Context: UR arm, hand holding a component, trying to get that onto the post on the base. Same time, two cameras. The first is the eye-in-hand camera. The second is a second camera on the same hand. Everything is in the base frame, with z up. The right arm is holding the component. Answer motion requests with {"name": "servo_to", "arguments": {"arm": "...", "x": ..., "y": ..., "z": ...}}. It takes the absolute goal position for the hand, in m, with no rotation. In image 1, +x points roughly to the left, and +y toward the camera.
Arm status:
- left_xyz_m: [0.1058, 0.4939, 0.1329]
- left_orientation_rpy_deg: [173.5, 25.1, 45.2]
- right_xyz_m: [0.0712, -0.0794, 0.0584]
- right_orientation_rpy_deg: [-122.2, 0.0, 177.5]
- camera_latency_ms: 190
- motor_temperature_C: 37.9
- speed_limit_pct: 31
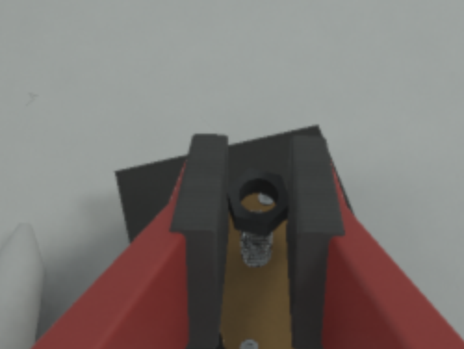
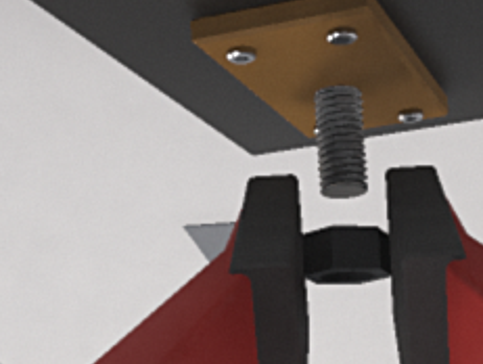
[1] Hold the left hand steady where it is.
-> {"name": "servo_to", "arguments": {"arm": "left", "x": 0.1058, "y": 0.4939, "z": 0.1329}}
